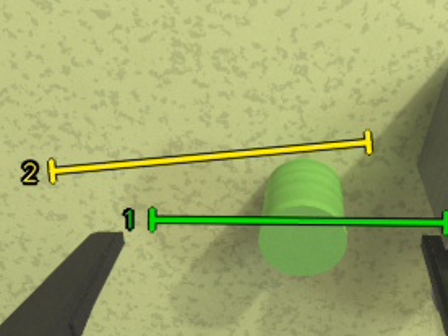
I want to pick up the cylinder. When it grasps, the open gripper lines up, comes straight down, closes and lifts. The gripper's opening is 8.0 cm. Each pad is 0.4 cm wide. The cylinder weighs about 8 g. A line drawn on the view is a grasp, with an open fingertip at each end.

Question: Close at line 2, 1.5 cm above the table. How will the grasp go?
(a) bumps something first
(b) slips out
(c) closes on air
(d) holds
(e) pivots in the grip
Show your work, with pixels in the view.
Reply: Open fingertips: (52, 171) and (368, 142)
Way in: clear.
Between the pads: nothing. They close 1.0 cm to the side of it.
Answer: c
